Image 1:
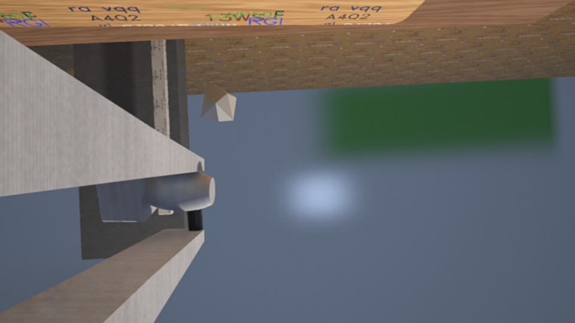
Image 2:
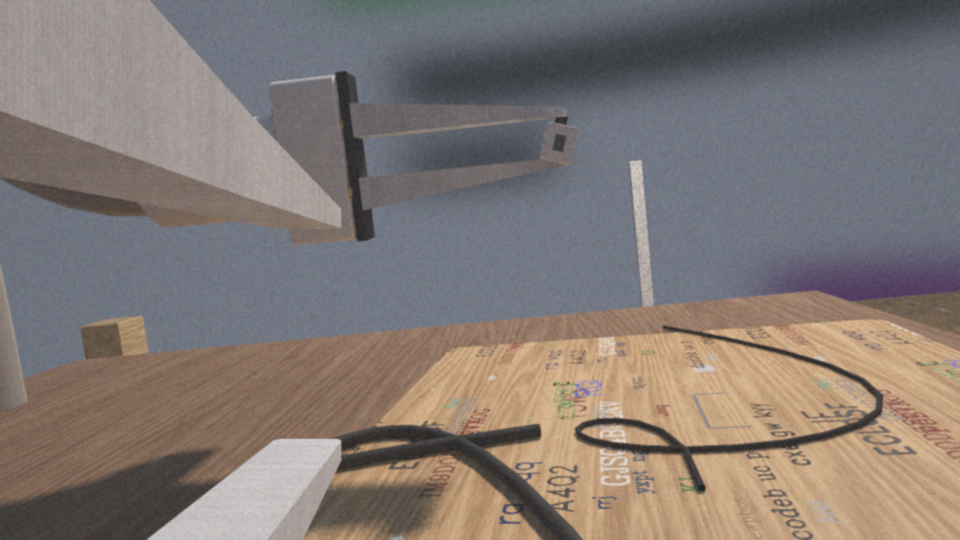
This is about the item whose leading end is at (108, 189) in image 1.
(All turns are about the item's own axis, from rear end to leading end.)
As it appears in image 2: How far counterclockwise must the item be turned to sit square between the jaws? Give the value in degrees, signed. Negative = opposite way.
18
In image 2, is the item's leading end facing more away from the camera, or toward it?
toward
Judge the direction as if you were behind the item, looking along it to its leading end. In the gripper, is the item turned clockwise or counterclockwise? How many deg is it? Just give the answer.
18 degrees counterclockwise
